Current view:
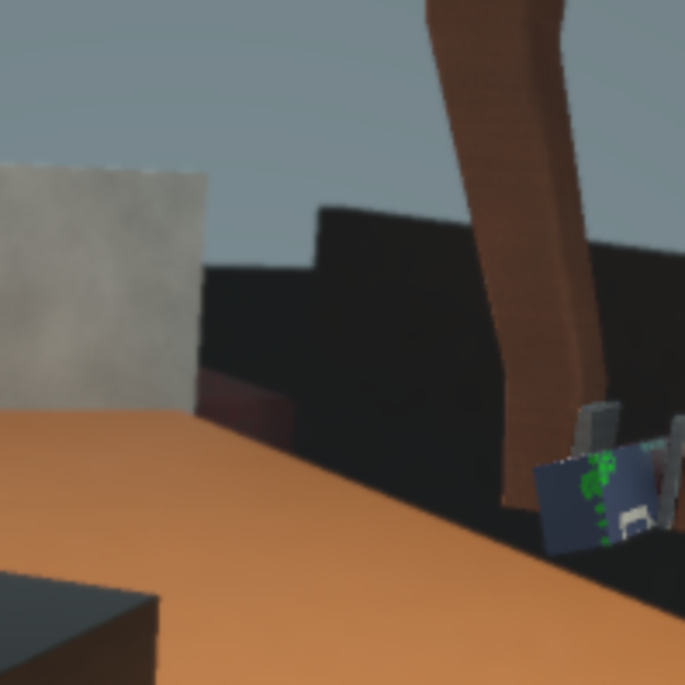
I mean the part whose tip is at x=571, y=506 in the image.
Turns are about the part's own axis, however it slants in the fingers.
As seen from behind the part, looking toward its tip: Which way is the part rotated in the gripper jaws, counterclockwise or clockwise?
Clockwise
